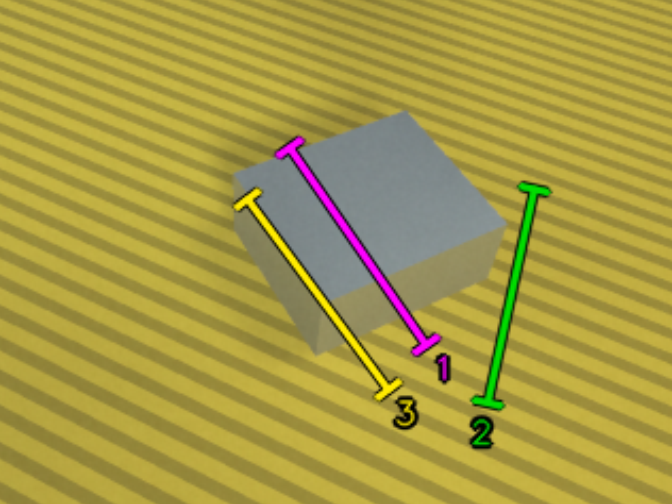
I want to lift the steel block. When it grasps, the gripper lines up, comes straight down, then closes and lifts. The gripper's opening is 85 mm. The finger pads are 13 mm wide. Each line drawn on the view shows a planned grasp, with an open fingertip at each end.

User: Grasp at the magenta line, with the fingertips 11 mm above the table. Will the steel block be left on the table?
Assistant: No
